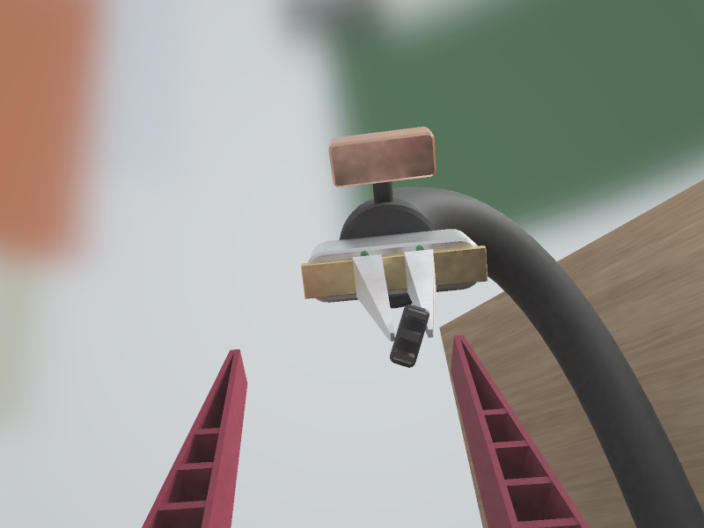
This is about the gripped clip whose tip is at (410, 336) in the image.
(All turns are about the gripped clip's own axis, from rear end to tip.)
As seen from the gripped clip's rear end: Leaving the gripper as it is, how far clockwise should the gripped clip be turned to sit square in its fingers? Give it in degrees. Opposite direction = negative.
+23
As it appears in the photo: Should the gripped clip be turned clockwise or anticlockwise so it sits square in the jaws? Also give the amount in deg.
anticlockwise, 23°
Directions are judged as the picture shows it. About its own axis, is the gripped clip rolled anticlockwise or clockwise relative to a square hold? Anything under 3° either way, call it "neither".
clockwise
